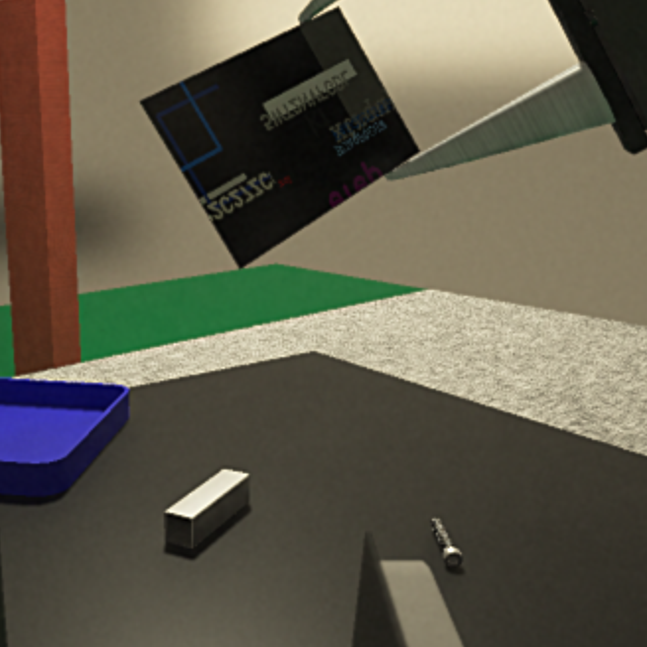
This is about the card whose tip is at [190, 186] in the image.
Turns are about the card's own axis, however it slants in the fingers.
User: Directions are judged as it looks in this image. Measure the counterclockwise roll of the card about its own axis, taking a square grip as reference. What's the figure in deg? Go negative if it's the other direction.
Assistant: 1
